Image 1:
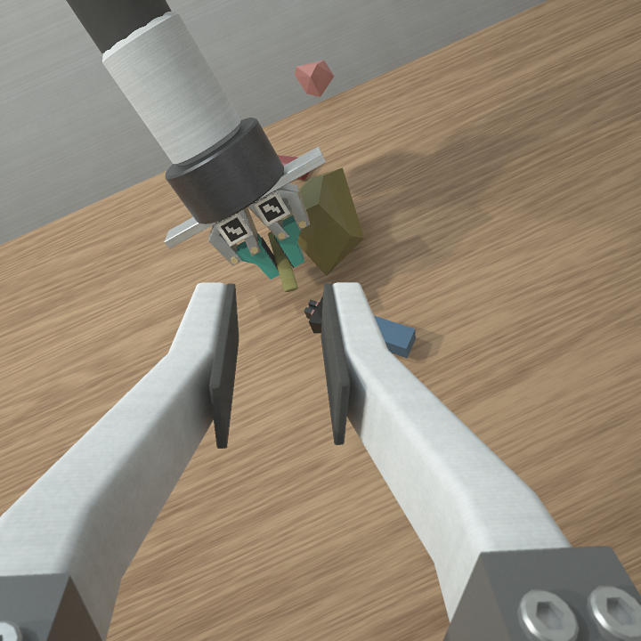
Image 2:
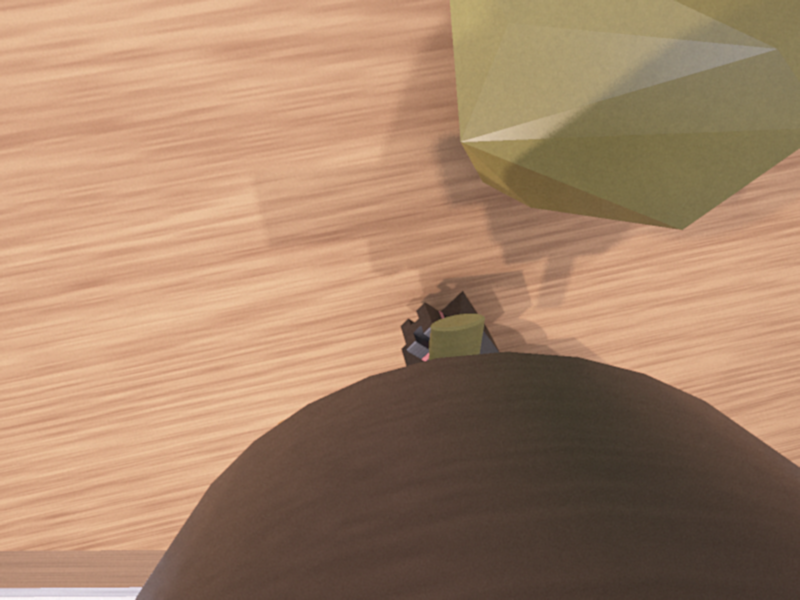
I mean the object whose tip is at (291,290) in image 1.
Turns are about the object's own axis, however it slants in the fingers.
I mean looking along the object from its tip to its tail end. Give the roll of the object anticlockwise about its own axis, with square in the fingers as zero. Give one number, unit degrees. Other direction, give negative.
-17.2
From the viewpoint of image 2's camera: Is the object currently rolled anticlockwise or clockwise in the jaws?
anticlockwise
